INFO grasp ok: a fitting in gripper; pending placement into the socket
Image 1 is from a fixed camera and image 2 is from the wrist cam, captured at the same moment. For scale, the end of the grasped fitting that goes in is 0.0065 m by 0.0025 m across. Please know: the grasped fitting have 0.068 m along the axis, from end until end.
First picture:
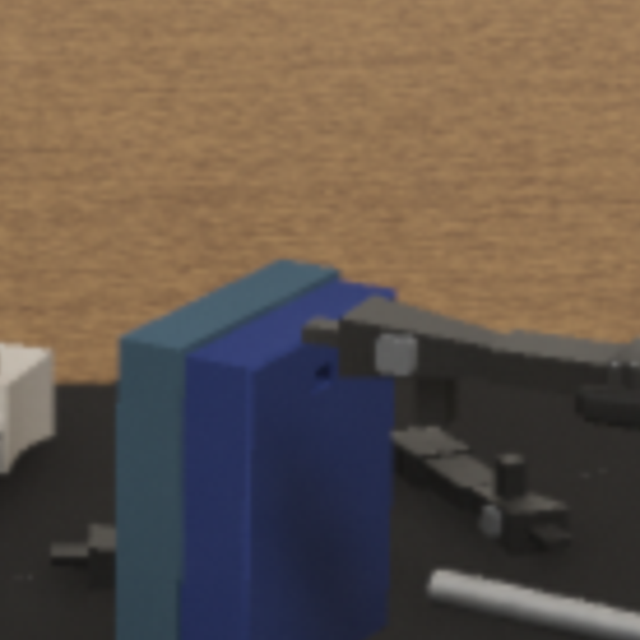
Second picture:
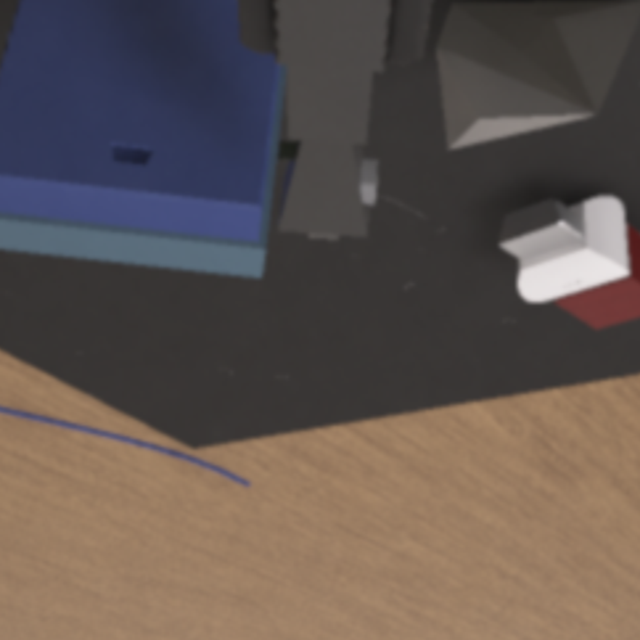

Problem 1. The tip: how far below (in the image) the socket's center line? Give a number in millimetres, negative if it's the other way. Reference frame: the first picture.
-7.1
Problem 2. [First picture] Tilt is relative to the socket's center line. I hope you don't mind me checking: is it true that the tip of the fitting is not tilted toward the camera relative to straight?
No
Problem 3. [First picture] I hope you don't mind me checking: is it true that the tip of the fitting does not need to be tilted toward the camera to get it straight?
Yes
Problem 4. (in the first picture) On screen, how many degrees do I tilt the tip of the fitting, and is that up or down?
2°, up
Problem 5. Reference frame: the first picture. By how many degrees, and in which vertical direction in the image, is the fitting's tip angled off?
2° down
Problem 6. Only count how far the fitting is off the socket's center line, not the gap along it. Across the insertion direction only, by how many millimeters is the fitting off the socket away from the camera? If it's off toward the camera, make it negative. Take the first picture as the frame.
-40.2 mm
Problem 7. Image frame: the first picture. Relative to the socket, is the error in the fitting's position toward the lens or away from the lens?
Toward the lens
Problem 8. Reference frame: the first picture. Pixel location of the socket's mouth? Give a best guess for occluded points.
(323, 377)
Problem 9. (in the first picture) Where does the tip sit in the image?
(308, 329)
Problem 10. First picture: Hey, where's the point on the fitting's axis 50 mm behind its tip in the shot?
(618, 372)
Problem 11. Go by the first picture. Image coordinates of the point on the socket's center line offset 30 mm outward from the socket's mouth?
(486, 407)
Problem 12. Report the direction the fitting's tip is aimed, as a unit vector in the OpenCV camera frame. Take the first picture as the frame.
[-0.89, -0.11, 0.44]
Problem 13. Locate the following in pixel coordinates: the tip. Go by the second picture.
(324, 231)
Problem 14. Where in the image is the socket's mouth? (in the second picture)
(130, 154)
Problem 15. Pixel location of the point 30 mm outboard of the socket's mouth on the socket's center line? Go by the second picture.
(126, 55)
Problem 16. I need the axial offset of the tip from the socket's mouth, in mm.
15.8 mm
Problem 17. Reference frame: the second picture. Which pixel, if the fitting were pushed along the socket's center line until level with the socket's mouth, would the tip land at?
(314, 275)
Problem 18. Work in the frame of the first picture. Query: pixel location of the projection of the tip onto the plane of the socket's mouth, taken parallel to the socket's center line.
(219, 313)
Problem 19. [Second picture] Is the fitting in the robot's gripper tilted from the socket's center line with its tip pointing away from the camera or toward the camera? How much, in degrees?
0°
